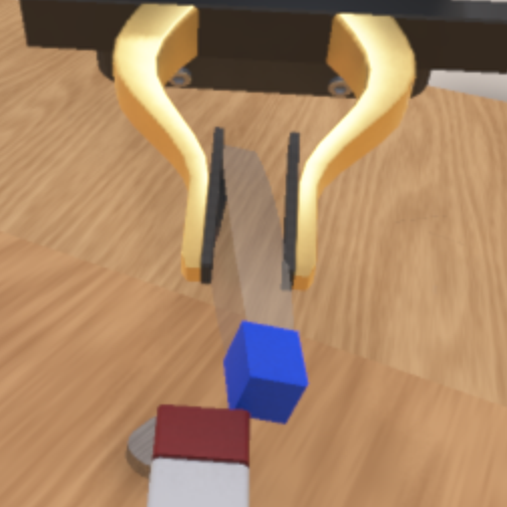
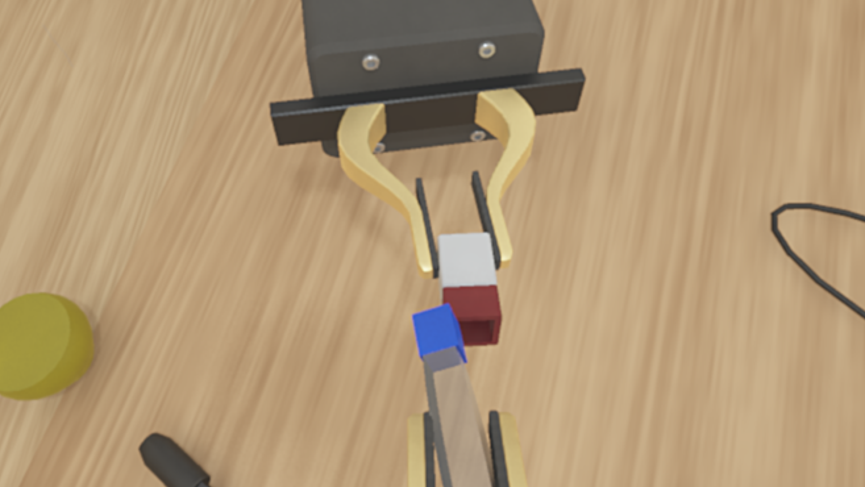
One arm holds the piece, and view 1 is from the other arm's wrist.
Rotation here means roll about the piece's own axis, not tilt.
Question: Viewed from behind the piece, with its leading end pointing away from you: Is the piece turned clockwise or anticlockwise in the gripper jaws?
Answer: Anticlockwise
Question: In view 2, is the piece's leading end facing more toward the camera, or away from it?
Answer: Away
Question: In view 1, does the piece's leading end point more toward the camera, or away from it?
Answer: Toward
